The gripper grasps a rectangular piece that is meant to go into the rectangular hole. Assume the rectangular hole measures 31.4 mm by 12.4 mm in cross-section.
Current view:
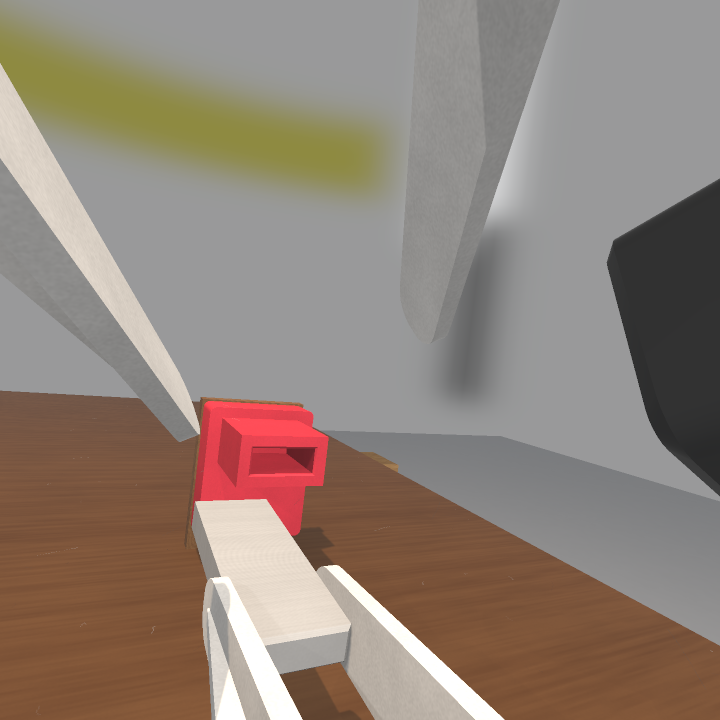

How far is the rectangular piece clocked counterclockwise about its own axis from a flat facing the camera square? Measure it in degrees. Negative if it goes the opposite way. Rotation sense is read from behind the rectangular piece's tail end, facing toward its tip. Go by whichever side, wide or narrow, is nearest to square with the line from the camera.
-30

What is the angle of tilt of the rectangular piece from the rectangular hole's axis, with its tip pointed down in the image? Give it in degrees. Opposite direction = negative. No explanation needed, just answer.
-4

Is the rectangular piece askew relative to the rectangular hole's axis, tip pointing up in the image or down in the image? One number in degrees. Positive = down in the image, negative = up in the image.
-4

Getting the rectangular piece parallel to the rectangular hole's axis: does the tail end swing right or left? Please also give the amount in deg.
right, 1°

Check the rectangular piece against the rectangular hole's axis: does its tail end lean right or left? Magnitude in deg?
left, 1°

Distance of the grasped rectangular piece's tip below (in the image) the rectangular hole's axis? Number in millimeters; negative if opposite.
14

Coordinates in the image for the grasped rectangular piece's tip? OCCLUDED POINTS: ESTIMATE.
x=229, y=511

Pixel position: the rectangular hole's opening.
x=284, y=461

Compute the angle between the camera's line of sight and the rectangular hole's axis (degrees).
24°

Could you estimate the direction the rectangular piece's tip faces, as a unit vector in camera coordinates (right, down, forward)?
[-0.44, -0.13, 0.89]

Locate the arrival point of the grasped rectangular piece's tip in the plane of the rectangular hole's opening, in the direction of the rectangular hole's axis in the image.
x=222, y=500

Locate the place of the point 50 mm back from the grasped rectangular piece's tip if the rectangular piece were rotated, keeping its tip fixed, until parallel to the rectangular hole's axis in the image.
x=261, y=563

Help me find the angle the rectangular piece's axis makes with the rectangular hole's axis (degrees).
4°

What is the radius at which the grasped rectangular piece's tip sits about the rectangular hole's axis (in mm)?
33 mm
